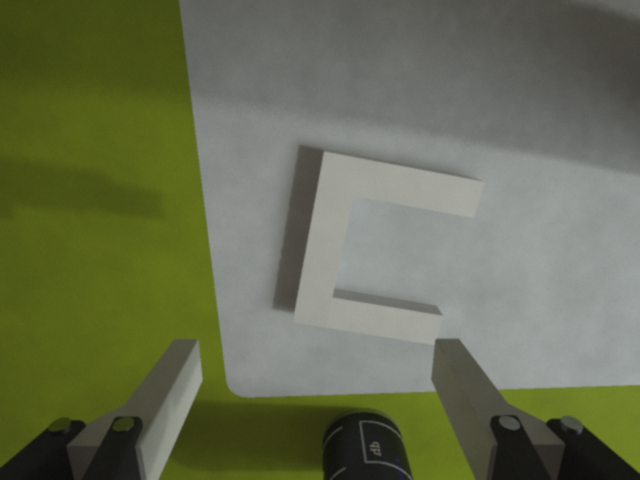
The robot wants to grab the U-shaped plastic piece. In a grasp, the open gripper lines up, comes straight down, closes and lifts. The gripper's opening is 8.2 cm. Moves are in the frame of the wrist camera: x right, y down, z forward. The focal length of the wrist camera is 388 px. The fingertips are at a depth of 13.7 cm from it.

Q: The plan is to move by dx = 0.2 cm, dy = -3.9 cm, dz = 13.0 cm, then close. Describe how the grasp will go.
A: It's held firmly, and lifts cleanly.

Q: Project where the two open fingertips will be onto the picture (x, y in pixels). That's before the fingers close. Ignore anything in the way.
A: (261, 244) and (380, 244)

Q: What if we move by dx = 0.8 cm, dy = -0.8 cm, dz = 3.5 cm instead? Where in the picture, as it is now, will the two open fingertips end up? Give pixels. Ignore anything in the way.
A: (243, 317) and (428, 316)

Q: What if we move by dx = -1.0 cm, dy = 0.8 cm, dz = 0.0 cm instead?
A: (173, 383) and (406, 383)
